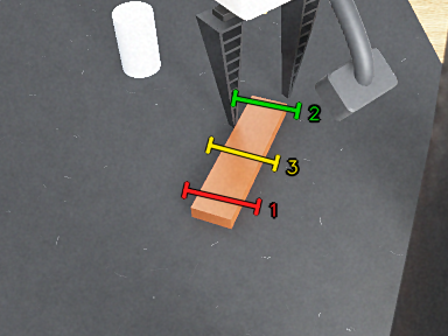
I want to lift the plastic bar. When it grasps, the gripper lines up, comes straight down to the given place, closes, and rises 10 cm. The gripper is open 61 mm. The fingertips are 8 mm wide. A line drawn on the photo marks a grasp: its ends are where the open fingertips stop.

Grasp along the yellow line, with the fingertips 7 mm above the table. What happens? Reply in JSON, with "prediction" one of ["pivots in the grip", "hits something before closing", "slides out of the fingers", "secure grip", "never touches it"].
{"prediction": "secure grip"}
